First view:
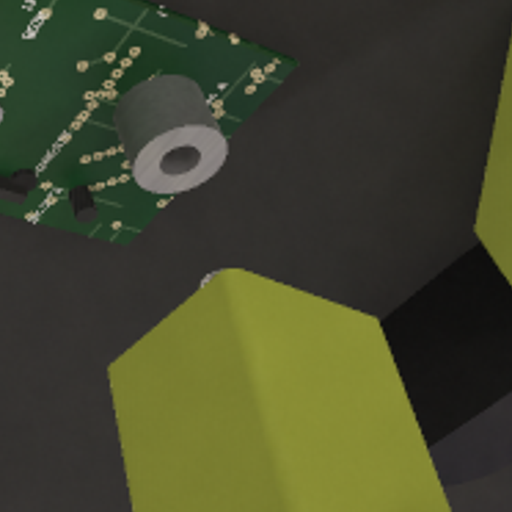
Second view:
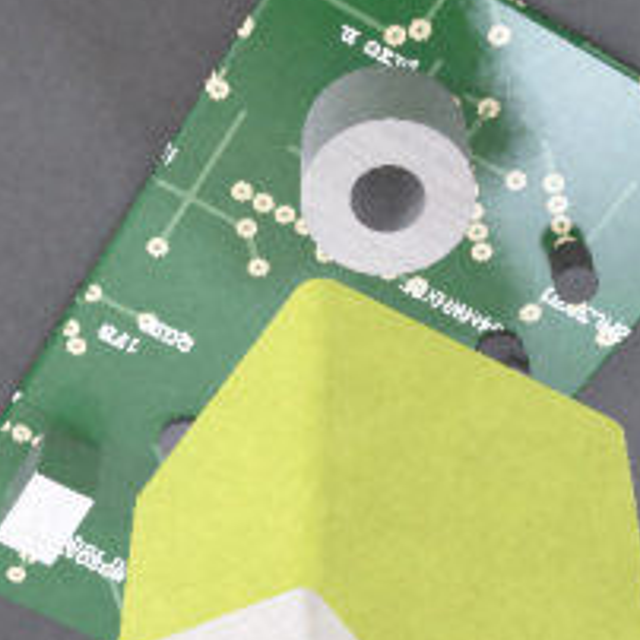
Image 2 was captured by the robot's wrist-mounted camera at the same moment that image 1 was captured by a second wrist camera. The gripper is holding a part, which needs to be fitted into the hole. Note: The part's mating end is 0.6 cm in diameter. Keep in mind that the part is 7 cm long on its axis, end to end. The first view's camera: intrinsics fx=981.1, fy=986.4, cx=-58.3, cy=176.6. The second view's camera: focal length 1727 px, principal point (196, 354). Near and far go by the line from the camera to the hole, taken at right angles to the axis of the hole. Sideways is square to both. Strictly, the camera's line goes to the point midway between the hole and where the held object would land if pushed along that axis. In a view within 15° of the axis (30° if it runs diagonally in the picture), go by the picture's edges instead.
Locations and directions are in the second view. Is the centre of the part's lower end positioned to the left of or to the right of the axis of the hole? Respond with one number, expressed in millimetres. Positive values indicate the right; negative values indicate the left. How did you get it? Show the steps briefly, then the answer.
Tip at (371, 375), hole at (387, 199)
Gap along the axis ≈ 24.0 mm
Pushed straight in, it lands at (365, 221)
Its miss has a component of 23.1 px to the left
Scale that way ≈ 11.92 px/mm
Offset = 23.1 / 11.92 = 1.9 mm
Answer: -1.9
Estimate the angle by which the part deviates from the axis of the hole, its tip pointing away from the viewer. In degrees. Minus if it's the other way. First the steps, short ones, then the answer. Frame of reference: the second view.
Tip at (371, 375)
20 mm back along its center line: (373, 574)
If it were straight, that would be at (377, 546)
The difference has a component of 29.4 px away from the viewer
At about 12.3 px/mm, that's 29.4 / 12.3 = 2.4 mm
Its rear end leans asin(2.4 / 20) = 7° that way, so its tip points toward the viewer
Answer: -7
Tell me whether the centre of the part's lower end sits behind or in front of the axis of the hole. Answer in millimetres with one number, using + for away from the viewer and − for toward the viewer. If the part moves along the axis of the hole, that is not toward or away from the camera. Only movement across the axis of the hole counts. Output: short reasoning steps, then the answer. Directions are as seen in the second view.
The second view: tip at (371, 375), hole at (387, 199)
The first view: tip at (221, 281), hole at (180, 160)
Let g be the gap along the axis, d the offset away from the second view's camera, and s the offset to the right in the second view
s ≈ -1.9 mm
In the second view it looks 12.7 mm out along the axis: 0.46 g + 0.89 d + 0.01 s = 12.7
In the first view it looks 17.0 mm out along the axis: 0.77 g - 0.2 d + 0.6 s = 17.0
Solving: g = 24.0 mm, d = 1.9 mm
Answer: 1.9
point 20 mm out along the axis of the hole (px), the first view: (224, 263)
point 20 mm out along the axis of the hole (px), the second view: (395, 322)
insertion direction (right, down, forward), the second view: [0.07, -0.53, 0.84]
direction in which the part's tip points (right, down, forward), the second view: [0.07, -0.63, 0.77]
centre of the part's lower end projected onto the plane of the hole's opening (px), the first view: (167, 154)
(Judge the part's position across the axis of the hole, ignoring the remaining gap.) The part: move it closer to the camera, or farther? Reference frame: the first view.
Farther
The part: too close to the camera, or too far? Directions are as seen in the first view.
Too close
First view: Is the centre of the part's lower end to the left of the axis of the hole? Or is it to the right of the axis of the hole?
left
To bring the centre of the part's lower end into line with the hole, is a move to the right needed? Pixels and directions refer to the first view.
yes
